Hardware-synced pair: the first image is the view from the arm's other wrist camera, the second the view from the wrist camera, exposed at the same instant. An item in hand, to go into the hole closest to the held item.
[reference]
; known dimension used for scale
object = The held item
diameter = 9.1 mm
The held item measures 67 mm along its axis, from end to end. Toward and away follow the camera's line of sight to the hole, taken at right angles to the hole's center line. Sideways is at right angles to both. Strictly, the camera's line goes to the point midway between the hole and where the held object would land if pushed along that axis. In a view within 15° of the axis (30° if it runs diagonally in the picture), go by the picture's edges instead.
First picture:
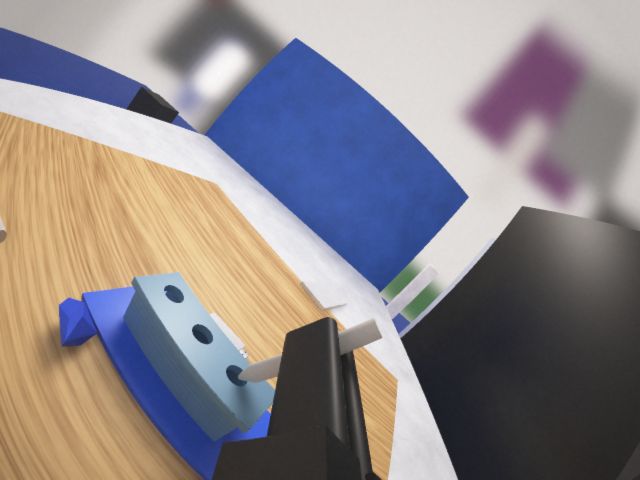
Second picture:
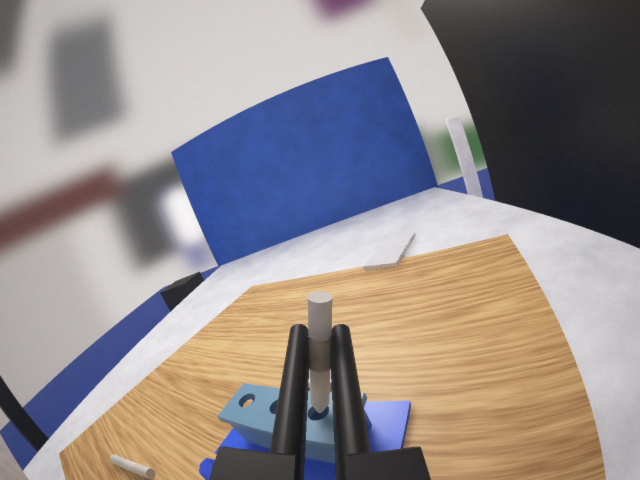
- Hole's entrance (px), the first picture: [236, 375]
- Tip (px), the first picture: [239, 377]
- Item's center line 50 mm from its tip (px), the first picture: [339, 344]
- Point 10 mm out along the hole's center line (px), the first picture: [248, 365]
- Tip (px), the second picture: [319, 411]
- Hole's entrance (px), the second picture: [318, 411]
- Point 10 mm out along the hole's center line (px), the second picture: [310, 400]
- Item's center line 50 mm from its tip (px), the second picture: [319, 334]
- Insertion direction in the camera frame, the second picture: [0.36, 0.90, 0.22]
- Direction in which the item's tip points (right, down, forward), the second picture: [0.00, 0.97, 0.26]
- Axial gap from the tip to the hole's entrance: 0.6 mm
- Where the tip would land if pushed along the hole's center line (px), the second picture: [320, 412]
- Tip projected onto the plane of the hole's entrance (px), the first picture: [238, 378]
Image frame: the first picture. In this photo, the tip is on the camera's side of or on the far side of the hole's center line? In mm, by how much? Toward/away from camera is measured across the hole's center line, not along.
Camera's side, 0.2 mm
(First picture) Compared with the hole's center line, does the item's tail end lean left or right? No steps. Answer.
Right
